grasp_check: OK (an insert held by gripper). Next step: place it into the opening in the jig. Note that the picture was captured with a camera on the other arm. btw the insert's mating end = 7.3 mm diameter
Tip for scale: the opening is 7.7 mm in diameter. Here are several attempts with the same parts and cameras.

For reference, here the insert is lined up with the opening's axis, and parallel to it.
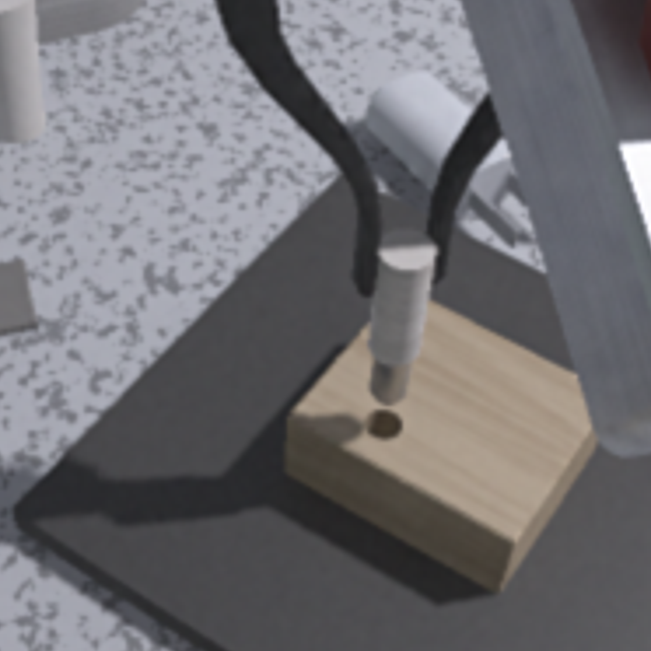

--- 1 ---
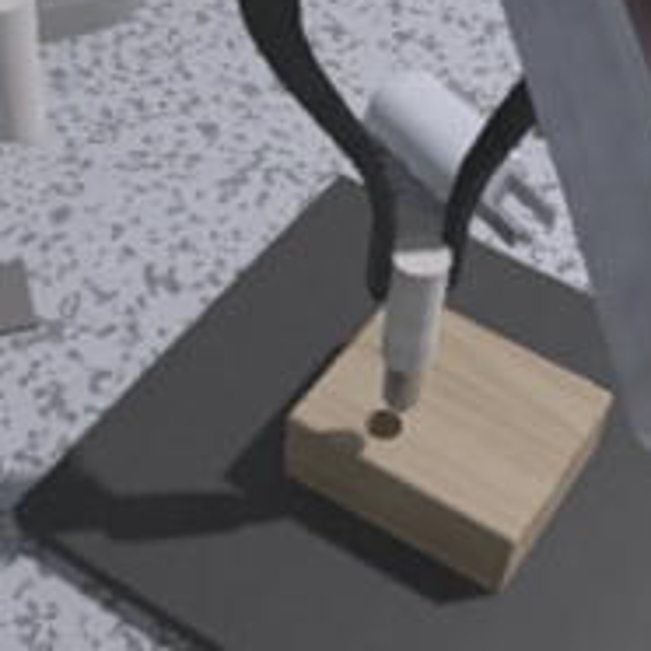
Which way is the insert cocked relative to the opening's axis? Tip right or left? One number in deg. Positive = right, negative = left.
0
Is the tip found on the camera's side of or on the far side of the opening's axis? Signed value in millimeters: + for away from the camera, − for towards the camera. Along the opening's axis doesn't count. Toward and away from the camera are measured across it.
-3.1
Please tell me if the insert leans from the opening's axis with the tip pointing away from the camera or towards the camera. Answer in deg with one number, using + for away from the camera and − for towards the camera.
0

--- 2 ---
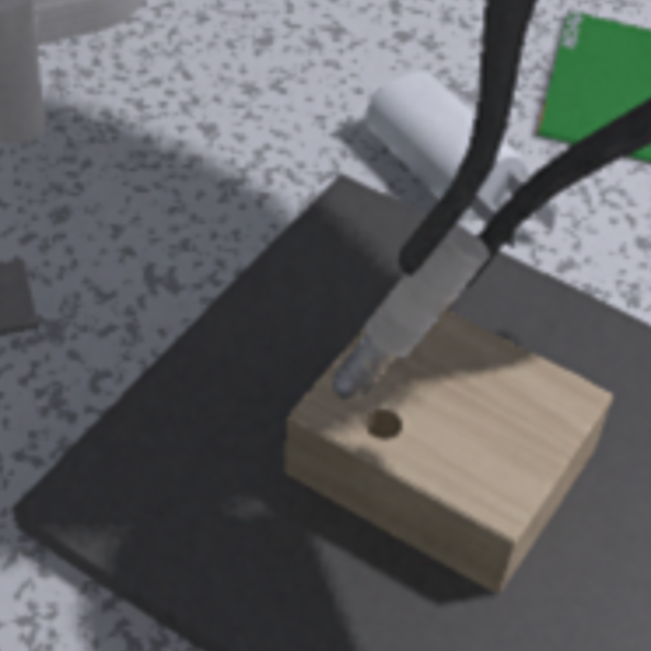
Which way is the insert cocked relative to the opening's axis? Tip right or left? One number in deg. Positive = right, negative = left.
-28
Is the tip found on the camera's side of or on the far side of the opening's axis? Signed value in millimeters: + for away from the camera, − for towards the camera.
+0.8
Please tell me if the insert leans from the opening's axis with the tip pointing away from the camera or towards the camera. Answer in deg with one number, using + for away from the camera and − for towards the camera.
-17

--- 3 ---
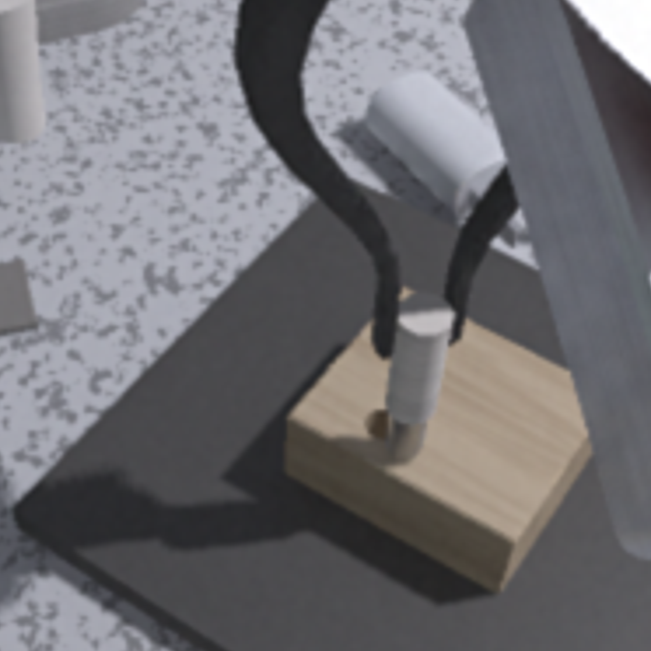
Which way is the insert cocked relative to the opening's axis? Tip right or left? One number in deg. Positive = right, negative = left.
0
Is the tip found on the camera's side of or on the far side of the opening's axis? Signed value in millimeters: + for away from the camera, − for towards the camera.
-5.5
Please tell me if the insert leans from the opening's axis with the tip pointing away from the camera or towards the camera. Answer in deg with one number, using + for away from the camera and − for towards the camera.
0

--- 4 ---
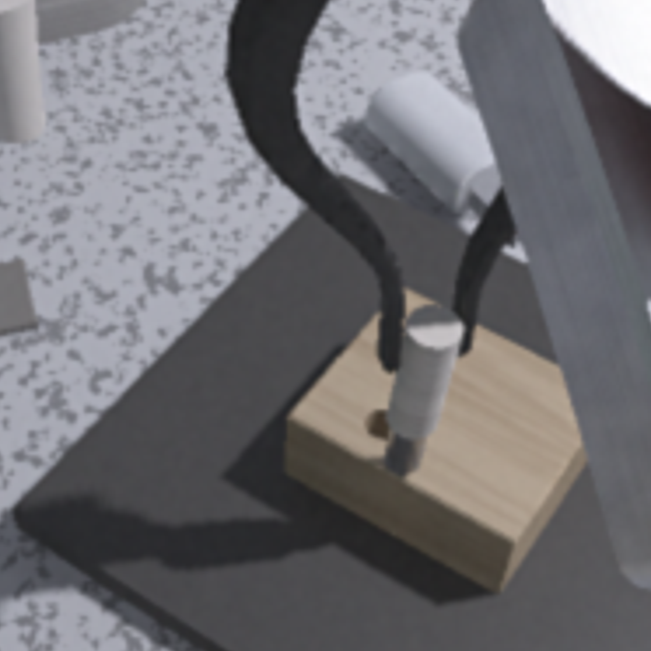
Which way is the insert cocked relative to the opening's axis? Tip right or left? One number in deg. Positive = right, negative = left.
-3
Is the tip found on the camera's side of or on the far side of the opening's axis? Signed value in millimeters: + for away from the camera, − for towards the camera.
-10.1
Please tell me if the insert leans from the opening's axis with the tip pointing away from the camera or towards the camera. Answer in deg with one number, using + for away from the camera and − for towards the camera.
-1

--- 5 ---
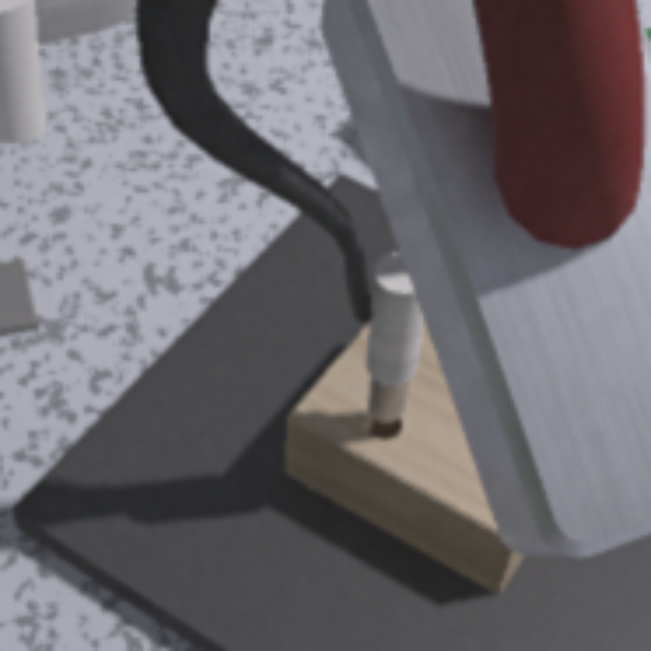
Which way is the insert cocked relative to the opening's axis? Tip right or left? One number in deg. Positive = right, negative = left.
0
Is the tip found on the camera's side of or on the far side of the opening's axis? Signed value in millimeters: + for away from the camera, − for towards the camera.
0.0
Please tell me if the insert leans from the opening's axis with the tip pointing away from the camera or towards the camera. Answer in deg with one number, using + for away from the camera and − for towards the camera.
0

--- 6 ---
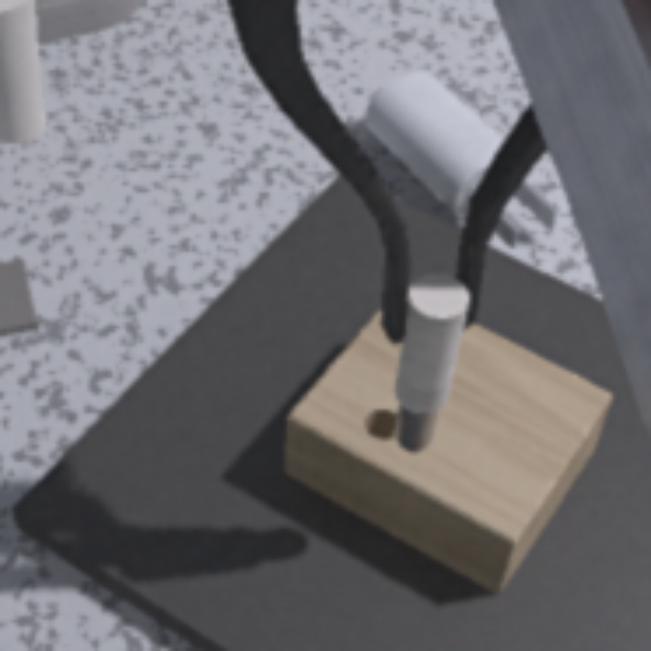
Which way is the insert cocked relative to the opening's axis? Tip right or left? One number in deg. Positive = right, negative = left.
-1
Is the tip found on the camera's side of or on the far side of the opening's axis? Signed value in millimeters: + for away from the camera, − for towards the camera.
-10.9
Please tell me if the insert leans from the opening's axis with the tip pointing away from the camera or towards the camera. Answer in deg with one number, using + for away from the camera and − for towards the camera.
0

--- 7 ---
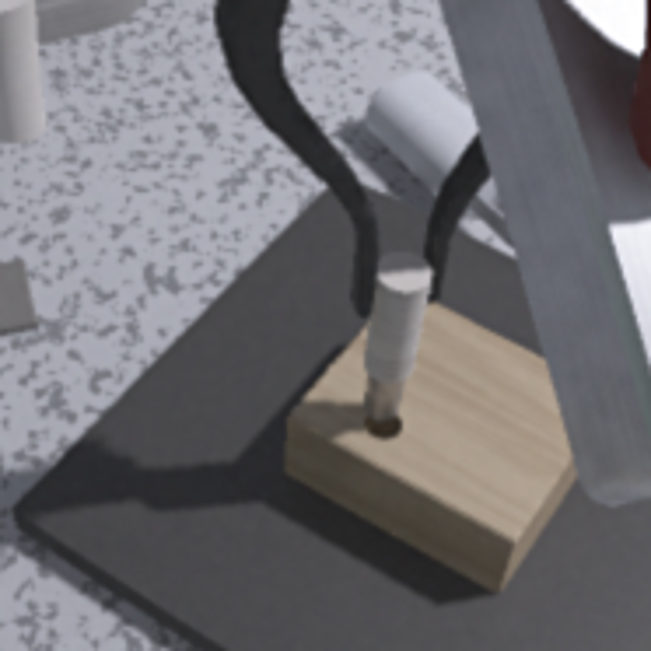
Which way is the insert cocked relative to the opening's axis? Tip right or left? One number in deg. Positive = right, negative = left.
-1
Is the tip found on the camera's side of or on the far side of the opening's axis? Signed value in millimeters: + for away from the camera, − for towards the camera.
+2.2
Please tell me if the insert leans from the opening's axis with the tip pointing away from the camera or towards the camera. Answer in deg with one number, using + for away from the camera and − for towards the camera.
0
